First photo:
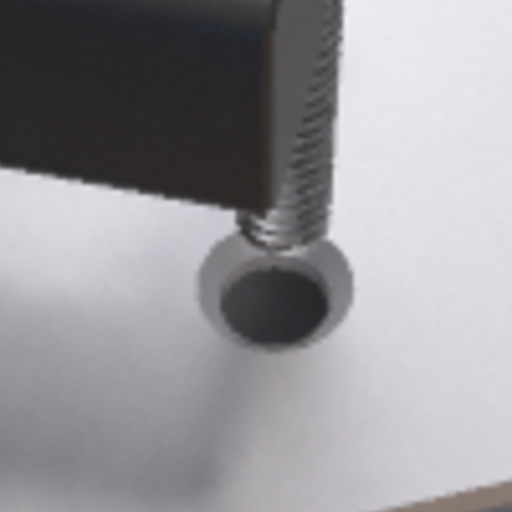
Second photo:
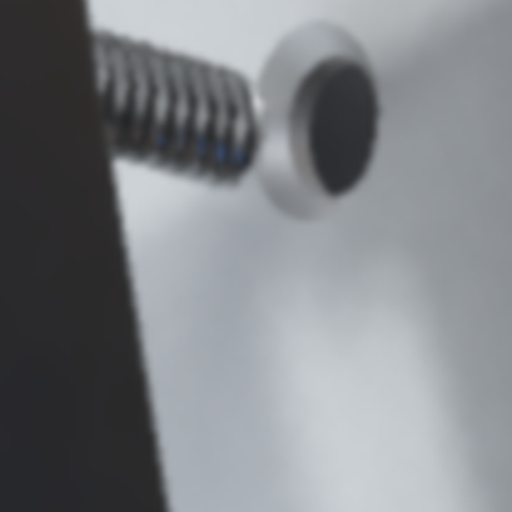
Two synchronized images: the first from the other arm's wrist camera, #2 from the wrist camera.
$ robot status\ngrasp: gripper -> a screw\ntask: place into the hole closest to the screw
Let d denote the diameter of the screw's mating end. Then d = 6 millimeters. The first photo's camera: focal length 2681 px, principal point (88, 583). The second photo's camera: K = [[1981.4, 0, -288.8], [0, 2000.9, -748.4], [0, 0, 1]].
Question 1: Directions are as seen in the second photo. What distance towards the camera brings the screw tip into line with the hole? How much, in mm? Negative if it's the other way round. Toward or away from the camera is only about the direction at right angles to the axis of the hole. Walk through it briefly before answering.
The second photo: tip at (232, 130), hole at (311, 118)
The first photo: tip at (283, 221), hole at (275, 286)
Let g be the gap along the axis, d the offset away from the second photo's camera, and s the offset downward in the second photo
s ≈ 1.7 mm
In the second photo it looks 3.7 mm out along the axis: 0.76 g + 0.65 d - 0.01 s = 3.7
In the first photo it looks 0.4 mm across the axis (right is positive): 0.74 d - 0.67 s = 0.4
Solving: g = 3.1 mm, d = 2.1 mm
=> 2.1
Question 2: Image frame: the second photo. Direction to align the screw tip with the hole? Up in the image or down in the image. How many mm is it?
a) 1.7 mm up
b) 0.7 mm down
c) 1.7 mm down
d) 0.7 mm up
a
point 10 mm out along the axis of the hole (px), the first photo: (277, 187)
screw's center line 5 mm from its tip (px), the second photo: (153, 107)
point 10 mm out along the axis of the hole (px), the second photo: (157, 68)
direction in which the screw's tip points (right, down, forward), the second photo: [0.89, 0.36, 0.29]
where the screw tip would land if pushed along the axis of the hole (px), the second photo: (279, 144)
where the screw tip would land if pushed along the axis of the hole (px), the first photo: (282, 251)
